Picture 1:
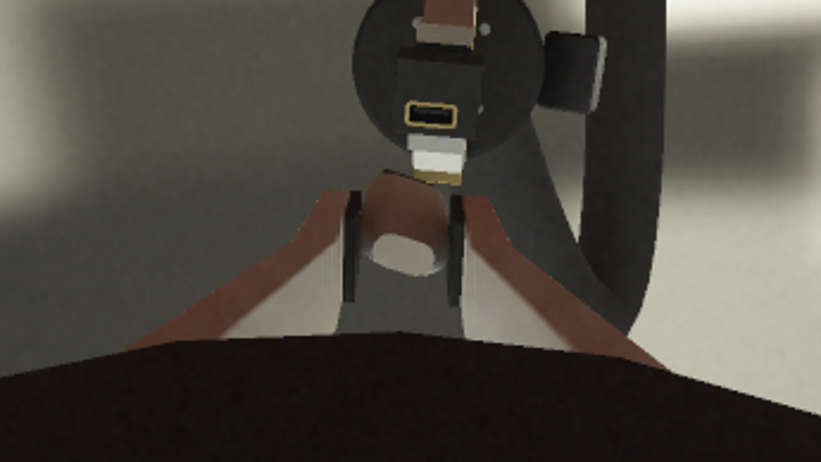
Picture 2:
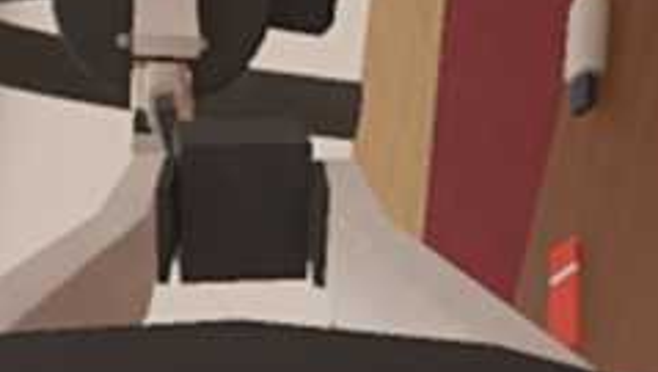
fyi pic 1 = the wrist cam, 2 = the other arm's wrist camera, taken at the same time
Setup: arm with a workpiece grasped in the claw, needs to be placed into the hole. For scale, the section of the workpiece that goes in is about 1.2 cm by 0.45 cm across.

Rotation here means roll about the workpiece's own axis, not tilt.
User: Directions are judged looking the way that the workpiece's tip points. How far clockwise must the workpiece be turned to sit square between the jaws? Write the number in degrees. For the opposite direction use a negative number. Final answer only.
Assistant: -16
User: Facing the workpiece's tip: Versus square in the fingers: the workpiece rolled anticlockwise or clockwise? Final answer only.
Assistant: anticlockwise
